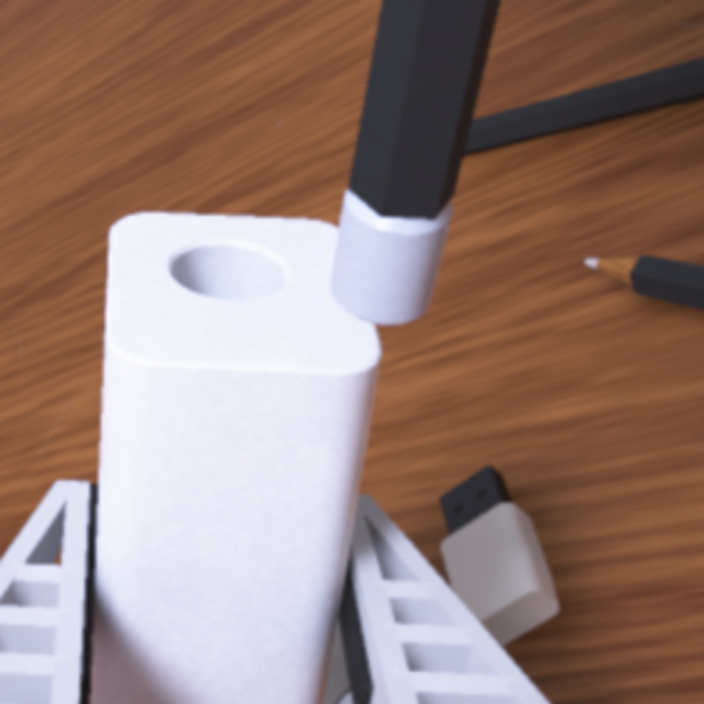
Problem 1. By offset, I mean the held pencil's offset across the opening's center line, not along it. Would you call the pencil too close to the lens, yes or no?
Yes
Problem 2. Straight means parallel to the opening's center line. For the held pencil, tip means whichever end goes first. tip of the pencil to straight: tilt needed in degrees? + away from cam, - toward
-7°
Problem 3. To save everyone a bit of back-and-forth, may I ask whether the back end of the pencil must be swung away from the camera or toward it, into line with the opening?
Away
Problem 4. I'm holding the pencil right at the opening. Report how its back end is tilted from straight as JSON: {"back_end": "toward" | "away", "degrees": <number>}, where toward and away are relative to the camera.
{"back_end": "toward", "degrees": 7}
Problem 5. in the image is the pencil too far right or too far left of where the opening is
too far right
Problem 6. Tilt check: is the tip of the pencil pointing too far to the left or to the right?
left
